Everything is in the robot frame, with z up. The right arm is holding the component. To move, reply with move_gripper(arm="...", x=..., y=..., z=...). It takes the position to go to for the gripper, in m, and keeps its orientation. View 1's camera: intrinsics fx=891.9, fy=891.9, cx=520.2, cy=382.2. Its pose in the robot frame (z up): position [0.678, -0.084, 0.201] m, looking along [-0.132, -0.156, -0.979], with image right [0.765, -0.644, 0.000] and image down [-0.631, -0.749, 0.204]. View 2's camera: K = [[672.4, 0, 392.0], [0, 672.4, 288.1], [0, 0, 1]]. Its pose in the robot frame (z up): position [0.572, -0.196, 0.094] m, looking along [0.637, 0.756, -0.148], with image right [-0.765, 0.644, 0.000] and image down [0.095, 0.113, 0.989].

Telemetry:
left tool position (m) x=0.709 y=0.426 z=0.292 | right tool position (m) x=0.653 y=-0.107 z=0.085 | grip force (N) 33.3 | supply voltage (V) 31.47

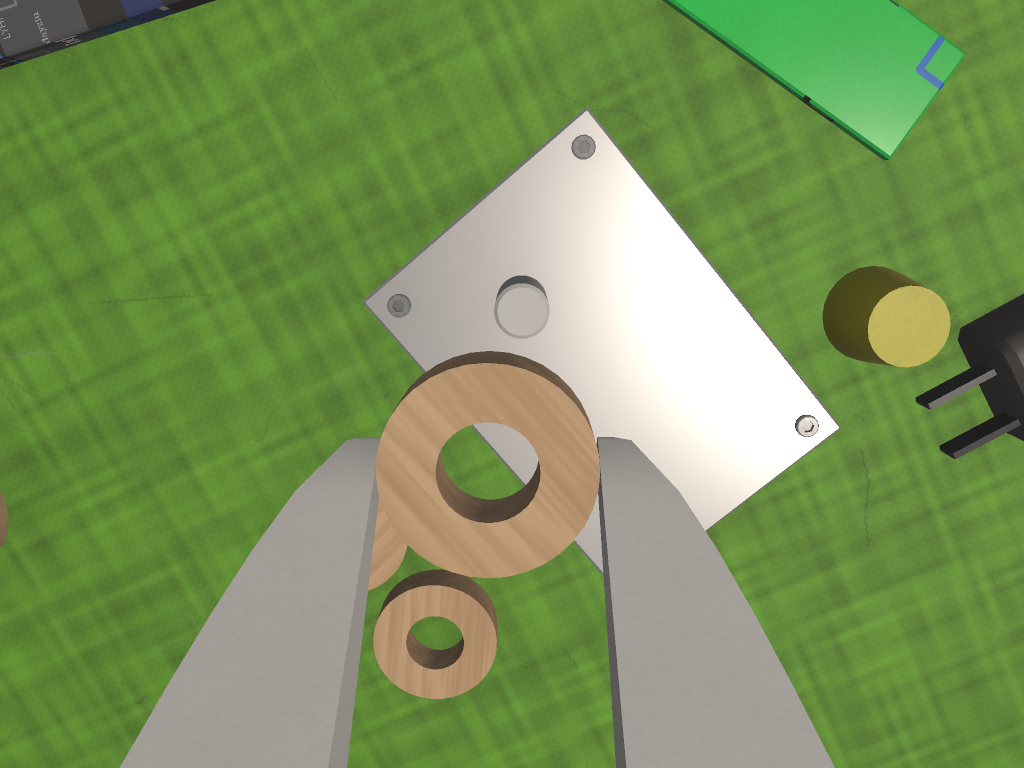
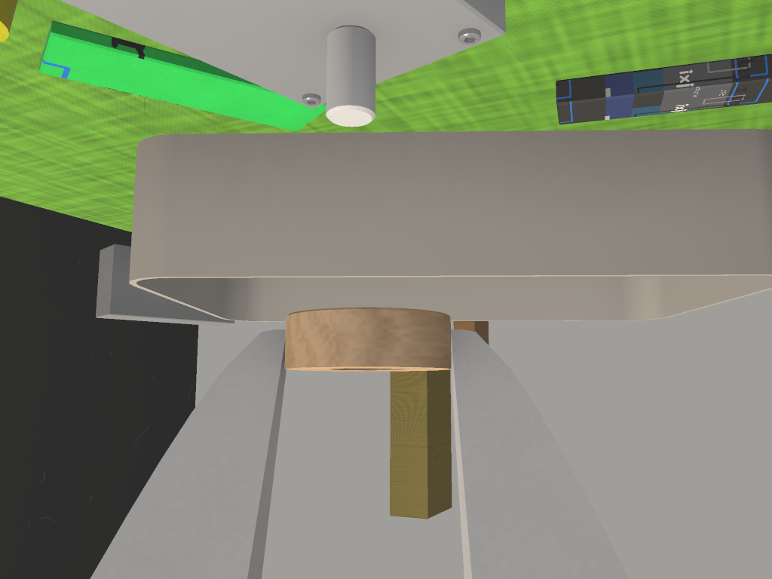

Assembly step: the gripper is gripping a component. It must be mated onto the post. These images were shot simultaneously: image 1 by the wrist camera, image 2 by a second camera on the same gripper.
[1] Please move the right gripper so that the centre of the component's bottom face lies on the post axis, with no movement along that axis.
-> move_gripper(arm="right", x=0.666, y=-0.099, z=0.085)

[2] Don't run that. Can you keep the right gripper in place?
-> move_gripper(arm="right", x=0.653, y=-0.107, z=0.085)

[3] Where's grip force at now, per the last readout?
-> 33.3 N
